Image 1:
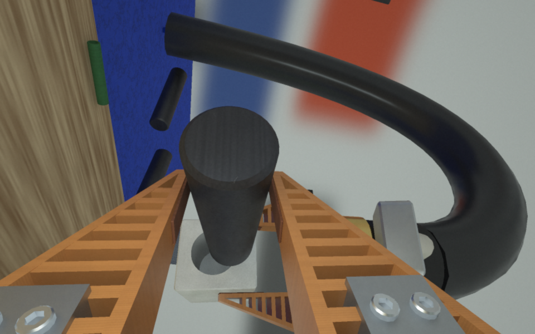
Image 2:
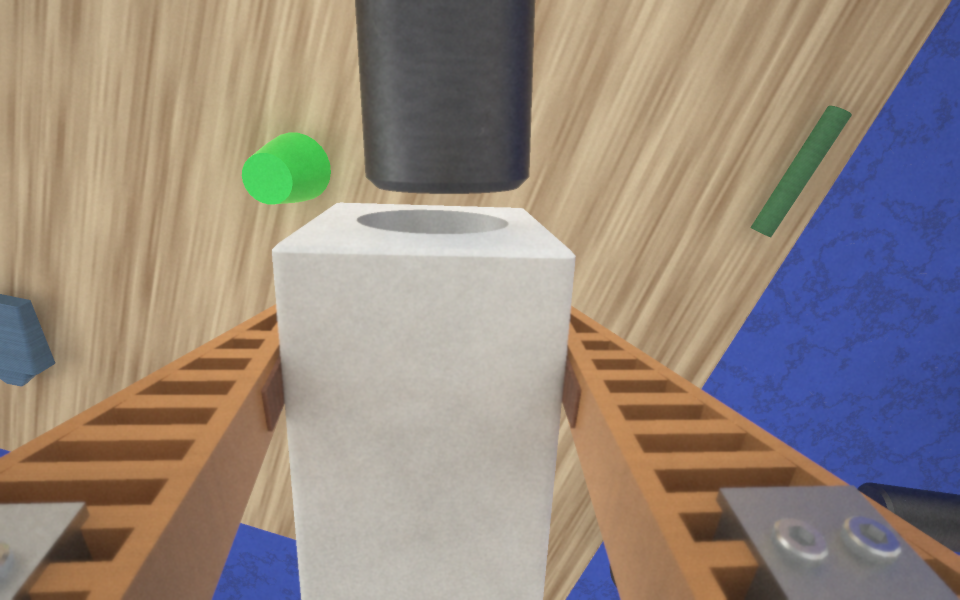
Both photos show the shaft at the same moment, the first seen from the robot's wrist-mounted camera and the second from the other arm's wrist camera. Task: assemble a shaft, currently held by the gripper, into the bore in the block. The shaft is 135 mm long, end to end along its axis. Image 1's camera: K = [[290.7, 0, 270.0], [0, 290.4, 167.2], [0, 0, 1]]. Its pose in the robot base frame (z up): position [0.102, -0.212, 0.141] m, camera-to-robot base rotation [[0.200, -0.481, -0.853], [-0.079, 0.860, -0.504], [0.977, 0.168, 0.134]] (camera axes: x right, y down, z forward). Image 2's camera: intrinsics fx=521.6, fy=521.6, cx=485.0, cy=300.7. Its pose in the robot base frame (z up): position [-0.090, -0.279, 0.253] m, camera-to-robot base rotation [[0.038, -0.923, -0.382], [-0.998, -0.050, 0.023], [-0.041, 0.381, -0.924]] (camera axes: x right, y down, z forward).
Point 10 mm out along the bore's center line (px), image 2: (434, 174)
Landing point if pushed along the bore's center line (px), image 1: (230, 247)
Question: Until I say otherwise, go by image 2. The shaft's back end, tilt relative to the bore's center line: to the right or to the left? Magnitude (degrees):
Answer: Left, 2°
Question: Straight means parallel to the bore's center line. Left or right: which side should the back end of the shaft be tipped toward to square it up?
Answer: Right
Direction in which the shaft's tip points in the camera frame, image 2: [-0.01, 0.95, 0.31]
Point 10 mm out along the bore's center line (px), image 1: (213, 247)
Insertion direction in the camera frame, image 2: [-0.04, 0.95, 0.30]
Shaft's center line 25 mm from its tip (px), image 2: (446, 45)
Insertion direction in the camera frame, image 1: [-0.12, 0.49, 0.86]
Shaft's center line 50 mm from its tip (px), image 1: (230, 223)
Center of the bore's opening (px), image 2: (433, 220)
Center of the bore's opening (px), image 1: (214, 251)
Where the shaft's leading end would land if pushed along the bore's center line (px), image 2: (447, 230)
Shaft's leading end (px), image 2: (448, 186)
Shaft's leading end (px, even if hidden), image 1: (230, 244)
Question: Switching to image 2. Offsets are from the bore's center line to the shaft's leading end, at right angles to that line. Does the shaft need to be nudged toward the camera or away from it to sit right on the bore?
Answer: Away from it
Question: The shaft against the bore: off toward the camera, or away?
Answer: toward the camera
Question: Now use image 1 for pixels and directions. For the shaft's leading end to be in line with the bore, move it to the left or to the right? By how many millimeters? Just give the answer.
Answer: Left, 12 mm
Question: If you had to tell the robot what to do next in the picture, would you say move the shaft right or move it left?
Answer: I'd say move it left.
